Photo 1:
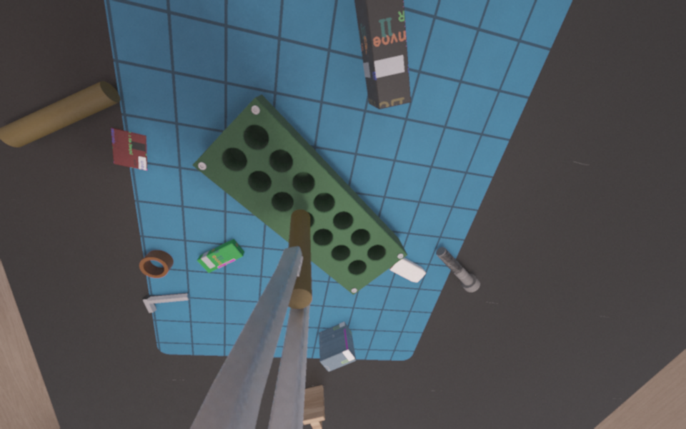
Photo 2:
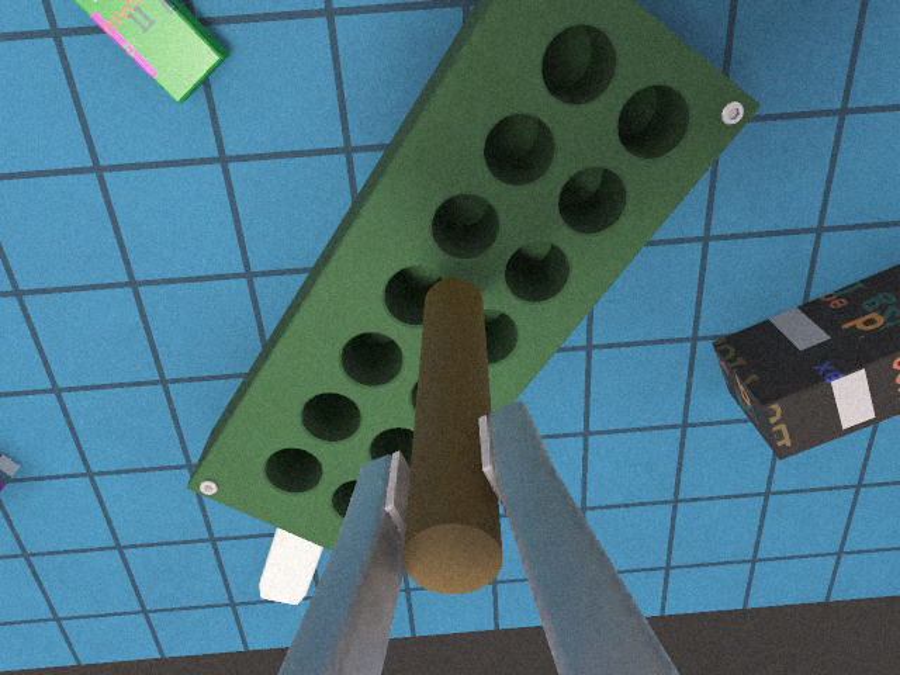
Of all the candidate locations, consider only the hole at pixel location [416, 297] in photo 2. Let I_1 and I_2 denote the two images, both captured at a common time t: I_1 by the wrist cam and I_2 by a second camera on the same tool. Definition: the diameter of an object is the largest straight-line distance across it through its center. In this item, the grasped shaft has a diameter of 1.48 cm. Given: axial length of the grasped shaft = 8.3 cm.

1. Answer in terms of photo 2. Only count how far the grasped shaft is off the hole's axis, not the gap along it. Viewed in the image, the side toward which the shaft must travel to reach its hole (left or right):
Left

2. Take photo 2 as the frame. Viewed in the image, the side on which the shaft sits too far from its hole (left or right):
Right

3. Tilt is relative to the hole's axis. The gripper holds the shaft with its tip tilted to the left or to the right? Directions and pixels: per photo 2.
The tip is tilted to the right.

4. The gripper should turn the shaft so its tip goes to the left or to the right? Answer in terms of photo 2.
So the tip goes to the left.

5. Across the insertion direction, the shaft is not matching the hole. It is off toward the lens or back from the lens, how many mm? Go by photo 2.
Toward the lens, 4 mm.

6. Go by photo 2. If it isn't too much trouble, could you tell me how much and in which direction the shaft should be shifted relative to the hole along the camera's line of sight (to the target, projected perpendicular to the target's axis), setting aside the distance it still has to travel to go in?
4 mm away from the camera

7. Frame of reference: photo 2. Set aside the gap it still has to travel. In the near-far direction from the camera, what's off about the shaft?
It's too near the camera.
